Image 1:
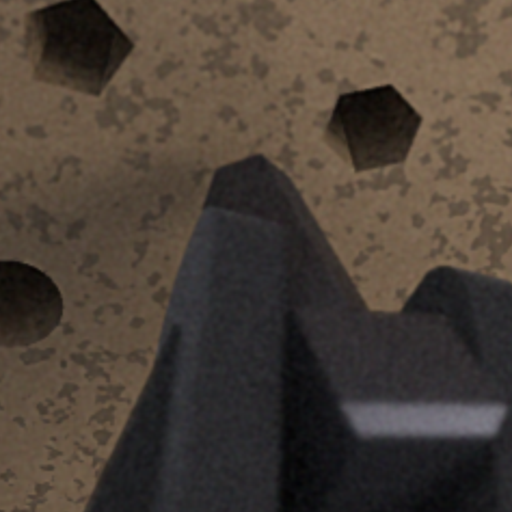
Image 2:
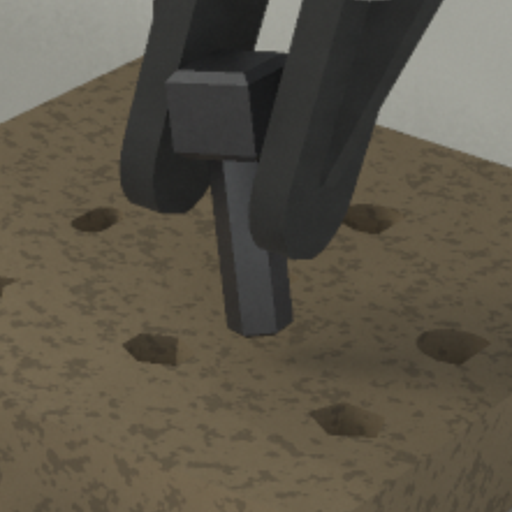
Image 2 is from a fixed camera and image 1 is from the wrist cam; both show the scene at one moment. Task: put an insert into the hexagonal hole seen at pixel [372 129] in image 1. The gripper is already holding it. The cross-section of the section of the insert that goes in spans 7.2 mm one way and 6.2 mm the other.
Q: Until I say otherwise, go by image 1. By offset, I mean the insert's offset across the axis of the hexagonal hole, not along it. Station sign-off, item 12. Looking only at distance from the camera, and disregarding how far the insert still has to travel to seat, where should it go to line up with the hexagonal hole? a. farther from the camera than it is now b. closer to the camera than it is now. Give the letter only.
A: b
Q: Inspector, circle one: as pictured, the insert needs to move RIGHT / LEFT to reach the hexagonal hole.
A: Right
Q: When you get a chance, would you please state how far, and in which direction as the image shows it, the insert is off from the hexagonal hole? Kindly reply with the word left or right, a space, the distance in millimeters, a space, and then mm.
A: left 10.6 mm
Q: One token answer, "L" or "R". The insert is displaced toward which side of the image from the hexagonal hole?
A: L
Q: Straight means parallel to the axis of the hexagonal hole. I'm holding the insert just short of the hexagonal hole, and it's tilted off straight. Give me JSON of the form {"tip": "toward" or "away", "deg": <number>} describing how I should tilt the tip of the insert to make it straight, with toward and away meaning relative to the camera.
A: {"tip": "away", "deg": 6}
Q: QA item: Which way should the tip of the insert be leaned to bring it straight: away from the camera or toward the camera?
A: The tip should be leaned 6° away from the camera.
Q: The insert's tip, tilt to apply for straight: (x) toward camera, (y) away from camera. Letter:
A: y
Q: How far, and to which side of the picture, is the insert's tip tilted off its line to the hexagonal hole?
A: 13° to the left
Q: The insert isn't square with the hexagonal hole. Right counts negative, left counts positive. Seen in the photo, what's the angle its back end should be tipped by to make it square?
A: 13°
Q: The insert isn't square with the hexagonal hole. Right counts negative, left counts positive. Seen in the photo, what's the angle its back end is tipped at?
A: -13°
